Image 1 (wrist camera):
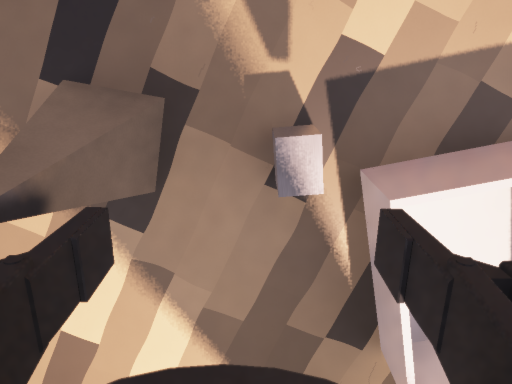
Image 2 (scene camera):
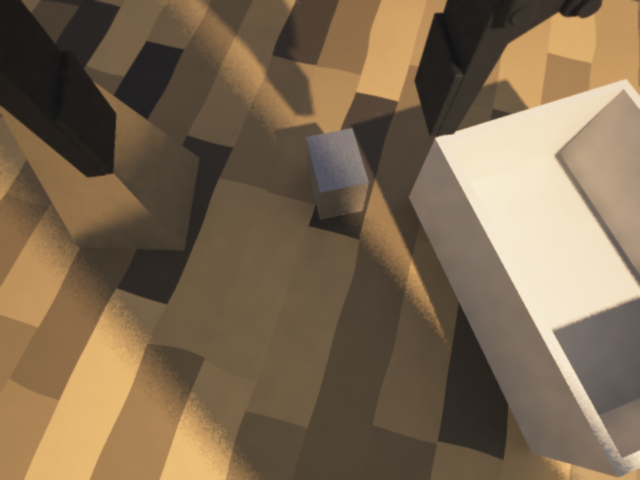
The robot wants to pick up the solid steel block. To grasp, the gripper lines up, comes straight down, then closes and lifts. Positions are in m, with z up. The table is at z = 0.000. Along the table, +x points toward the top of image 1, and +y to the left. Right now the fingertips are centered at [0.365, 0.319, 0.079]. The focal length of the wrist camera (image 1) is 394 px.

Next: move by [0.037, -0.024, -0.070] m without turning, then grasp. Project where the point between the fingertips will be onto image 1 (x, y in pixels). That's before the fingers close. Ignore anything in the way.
[293, 114]

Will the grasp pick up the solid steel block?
Yes.

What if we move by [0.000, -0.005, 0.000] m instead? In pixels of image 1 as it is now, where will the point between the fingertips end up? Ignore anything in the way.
[257, 236]

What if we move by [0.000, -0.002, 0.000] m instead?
[248, 236]

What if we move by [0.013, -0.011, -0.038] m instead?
[270, 176]

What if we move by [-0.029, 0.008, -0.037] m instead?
[229, 258]

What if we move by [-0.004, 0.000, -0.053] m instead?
[246, 199]

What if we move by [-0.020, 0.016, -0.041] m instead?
[214, 237]

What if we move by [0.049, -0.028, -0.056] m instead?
[304, 93]

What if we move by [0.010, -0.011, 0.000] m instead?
[272, 211]
